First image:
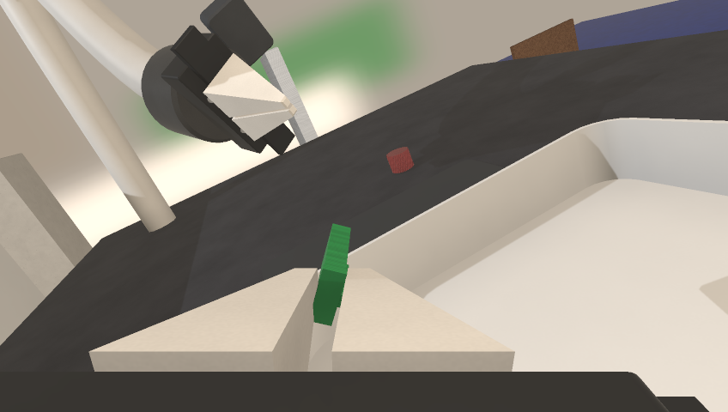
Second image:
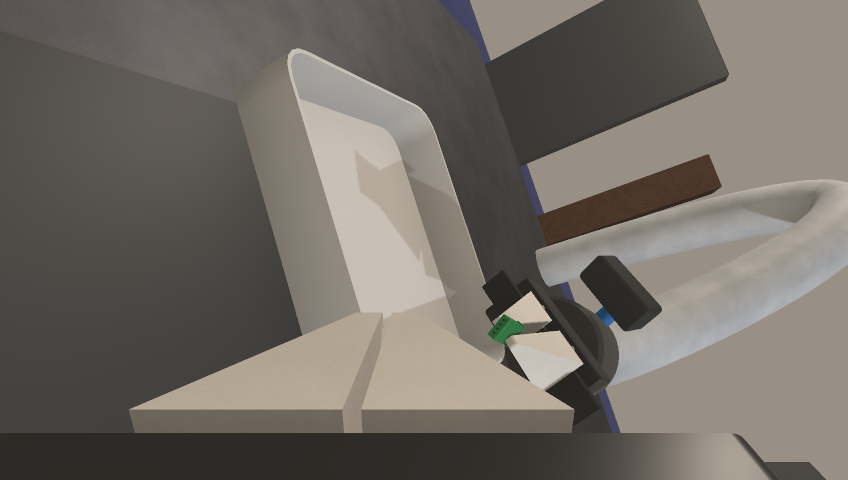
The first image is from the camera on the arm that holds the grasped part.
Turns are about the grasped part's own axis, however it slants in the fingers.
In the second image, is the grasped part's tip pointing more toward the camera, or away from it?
toward
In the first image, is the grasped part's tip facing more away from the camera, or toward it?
away
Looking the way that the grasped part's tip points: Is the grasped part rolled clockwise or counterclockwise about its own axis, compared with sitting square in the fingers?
clockwise
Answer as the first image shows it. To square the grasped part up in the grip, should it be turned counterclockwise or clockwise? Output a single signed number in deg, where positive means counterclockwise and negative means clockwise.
15
